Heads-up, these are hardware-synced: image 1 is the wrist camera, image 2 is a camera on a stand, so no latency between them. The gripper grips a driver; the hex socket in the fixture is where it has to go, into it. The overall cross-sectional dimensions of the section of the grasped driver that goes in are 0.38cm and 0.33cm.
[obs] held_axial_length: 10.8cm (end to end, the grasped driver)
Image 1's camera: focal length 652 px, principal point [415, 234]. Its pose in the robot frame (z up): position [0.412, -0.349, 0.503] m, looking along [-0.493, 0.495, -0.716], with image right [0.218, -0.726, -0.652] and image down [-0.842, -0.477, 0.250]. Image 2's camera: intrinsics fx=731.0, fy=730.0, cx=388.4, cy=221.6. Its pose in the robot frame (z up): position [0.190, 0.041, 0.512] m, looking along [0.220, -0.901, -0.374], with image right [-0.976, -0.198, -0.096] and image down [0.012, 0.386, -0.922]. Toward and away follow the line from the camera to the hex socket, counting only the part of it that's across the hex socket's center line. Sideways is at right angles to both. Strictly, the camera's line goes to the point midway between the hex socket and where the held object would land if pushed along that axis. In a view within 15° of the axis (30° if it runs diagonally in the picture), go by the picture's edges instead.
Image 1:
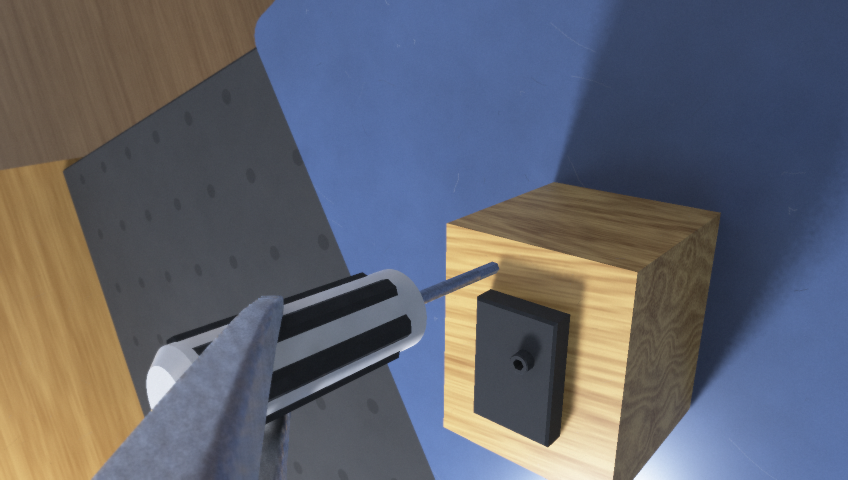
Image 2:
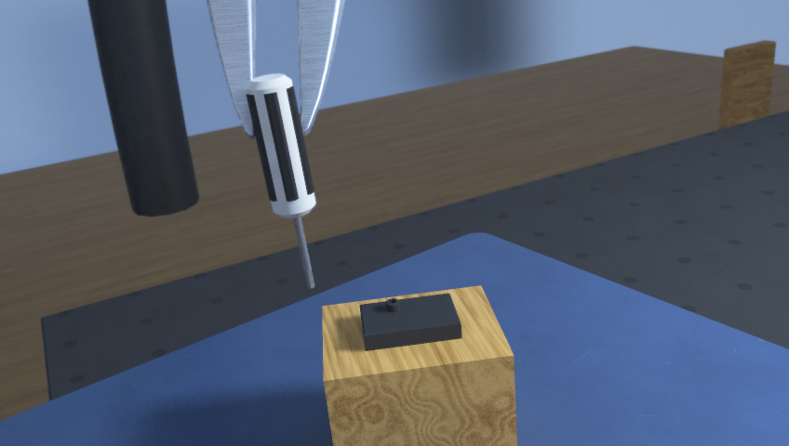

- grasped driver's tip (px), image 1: [494, 267]
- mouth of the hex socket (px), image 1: [518, 364]
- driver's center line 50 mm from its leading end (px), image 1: [381, 314]
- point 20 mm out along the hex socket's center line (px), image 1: [484, 389]
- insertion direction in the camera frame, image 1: [0.65, -0.25, 0.72]
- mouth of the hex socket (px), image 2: [392, 301]
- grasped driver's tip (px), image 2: [311, 287]
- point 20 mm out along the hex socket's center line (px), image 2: [388, 266]
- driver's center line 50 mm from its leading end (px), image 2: [292, 196]
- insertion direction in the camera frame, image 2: [0.10, 0.92, 0.37]
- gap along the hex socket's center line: 15 mm
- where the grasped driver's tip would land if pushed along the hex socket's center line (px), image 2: [315, 312]
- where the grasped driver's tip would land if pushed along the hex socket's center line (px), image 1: [520, 254]

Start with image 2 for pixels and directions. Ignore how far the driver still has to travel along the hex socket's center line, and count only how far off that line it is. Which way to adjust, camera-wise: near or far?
Far.

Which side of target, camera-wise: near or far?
Near.

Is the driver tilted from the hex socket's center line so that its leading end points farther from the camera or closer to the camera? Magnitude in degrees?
farther, 1°

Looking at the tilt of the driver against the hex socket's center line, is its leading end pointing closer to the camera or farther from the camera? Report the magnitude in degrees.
farther, 1°

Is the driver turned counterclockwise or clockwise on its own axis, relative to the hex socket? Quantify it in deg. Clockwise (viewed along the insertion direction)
clockwise, 3°
